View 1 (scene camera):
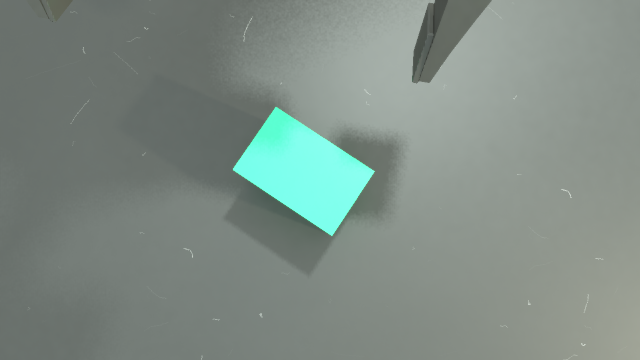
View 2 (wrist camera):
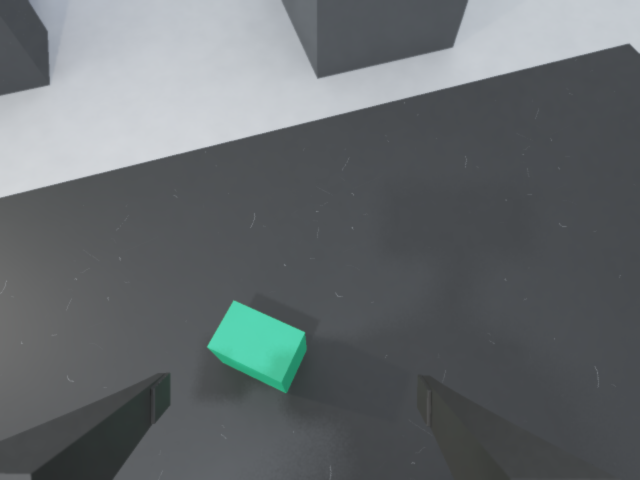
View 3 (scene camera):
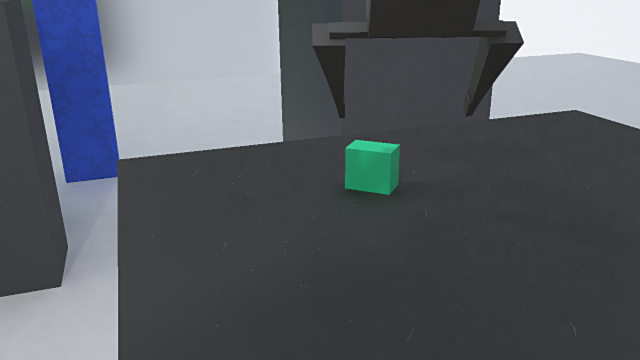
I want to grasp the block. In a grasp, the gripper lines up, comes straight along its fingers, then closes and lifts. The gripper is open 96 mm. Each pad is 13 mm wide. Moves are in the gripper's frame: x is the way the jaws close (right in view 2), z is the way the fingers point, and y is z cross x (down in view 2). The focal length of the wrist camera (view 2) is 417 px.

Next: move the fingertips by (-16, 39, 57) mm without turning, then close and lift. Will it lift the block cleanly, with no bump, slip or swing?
No.
